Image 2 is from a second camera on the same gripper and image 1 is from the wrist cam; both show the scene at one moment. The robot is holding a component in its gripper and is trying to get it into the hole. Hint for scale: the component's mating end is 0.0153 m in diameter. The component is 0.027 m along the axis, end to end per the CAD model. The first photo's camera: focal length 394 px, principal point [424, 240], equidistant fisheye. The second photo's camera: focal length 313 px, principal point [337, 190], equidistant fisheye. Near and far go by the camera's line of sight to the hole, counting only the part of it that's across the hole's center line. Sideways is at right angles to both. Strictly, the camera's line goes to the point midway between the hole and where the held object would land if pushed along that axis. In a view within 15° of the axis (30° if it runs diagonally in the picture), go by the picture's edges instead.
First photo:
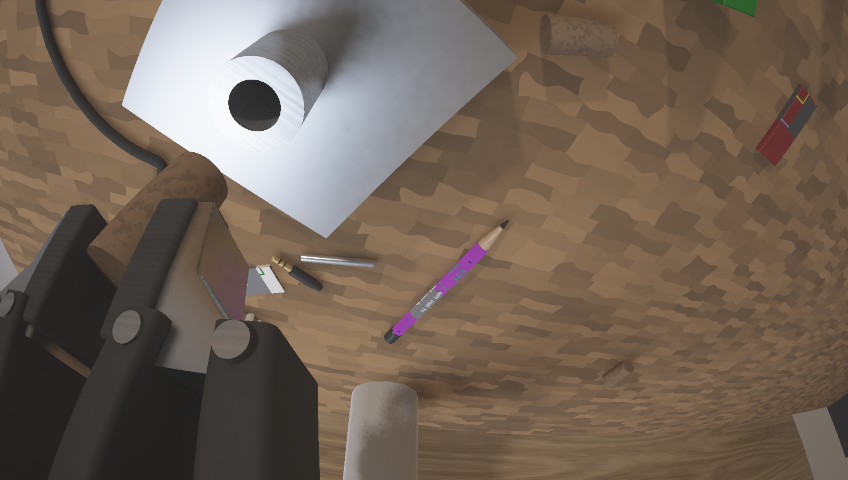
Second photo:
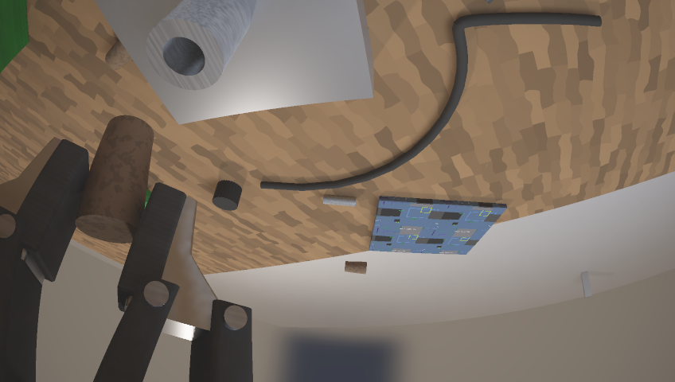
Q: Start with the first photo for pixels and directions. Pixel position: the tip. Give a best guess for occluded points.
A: [201, 178]

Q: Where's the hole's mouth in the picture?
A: [253, 106]

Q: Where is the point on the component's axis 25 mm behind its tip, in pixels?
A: [127, 268]

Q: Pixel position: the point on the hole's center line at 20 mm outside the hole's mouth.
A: [224, 141]

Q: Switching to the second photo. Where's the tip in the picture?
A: [130, 132]

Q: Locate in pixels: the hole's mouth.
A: [183, 57]

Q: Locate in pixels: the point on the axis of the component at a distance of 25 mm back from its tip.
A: [109, 221]

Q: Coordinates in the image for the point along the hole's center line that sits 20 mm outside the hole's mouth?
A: [156, 96]

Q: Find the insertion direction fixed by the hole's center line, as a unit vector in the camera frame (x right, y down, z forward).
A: [0.08, -0.84, 0.54]

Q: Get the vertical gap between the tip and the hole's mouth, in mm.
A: 34.7 mm

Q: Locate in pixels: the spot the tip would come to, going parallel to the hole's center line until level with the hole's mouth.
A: [181, 54]

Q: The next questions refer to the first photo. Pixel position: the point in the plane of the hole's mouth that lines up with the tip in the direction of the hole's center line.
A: [257, 107]

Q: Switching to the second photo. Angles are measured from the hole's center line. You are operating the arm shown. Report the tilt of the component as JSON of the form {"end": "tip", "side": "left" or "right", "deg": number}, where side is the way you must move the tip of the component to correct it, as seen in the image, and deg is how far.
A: {"end": "tip", "side": "right", "deg": 12}

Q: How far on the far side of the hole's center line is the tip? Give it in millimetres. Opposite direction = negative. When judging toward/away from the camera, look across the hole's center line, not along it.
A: -0.3

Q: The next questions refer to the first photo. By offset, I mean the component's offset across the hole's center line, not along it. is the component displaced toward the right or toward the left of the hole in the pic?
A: toward the right

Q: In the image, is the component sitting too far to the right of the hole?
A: Yes
